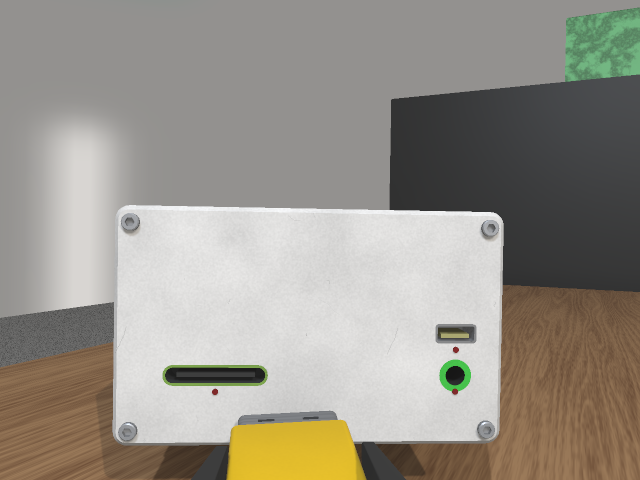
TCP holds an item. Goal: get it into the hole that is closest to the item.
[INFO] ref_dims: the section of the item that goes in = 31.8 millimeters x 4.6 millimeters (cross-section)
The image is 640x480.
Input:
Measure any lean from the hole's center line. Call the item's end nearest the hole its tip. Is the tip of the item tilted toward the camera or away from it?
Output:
toward

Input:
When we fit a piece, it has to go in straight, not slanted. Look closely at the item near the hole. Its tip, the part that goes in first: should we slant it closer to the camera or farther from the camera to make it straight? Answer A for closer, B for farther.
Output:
B

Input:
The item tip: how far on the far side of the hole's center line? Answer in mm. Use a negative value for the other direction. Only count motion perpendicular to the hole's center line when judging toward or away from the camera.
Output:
+8

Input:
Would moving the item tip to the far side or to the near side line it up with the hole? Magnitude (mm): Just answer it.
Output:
8 mm to the near side

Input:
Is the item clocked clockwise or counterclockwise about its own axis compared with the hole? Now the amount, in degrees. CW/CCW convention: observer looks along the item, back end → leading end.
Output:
1° counterclockwise

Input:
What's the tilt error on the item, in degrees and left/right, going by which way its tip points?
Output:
5° left

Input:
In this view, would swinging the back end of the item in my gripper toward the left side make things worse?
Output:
No

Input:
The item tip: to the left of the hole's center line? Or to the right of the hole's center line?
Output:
right

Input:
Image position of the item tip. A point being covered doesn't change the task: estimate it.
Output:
(287, 419)

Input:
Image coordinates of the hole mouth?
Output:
(215, 375)

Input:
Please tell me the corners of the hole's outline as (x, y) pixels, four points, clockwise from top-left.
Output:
(166, 367), (264, 367), (264, 383), (166, 383)

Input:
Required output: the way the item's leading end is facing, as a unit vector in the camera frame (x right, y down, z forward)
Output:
[-0.12, -0.14, 0.98]

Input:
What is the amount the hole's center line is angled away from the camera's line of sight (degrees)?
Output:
17

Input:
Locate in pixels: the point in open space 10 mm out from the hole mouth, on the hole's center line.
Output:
(210, 384)

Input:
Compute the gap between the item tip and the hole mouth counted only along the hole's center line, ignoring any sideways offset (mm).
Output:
3

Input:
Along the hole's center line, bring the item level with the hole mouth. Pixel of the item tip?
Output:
(287, 415)
